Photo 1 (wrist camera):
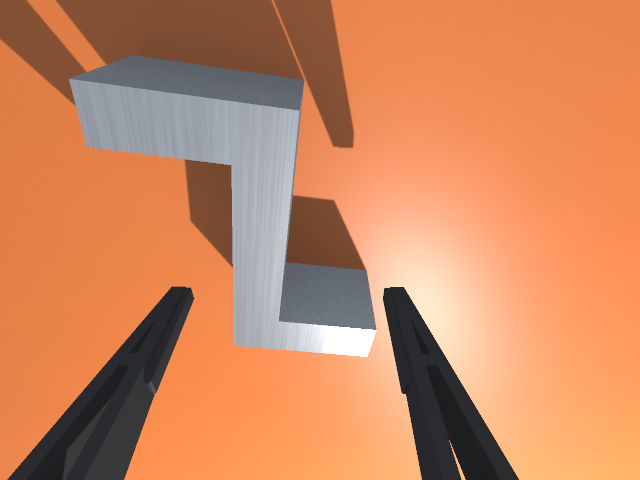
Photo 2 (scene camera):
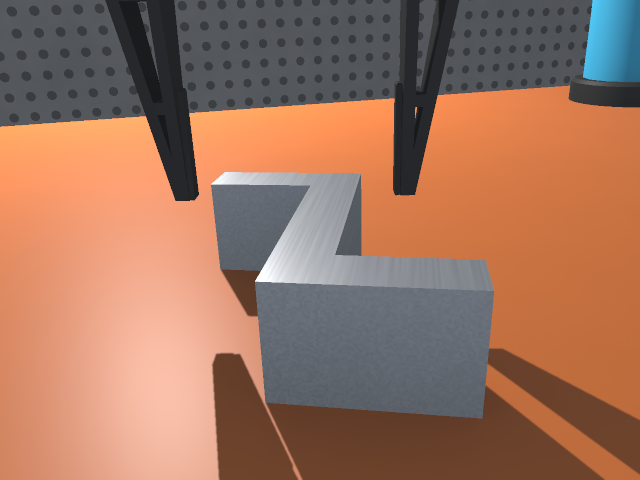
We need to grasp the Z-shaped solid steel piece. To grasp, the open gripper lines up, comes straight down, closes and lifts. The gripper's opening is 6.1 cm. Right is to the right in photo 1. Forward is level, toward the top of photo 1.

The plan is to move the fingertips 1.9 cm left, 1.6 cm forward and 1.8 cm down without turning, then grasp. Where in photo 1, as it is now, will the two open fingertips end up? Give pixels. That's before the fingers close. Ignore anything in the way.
(142, 221) and (324, 221)

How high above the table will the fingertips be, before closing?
1.6 cm

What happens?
It's held firmly, and lifts cleanly.

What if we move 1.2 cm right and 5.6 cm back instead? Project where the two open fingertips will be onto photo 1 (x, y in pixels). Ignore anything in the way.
(249, 389) and (397, 390)

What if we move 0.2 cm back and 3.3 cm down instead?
(218, 237) and (370, 237)
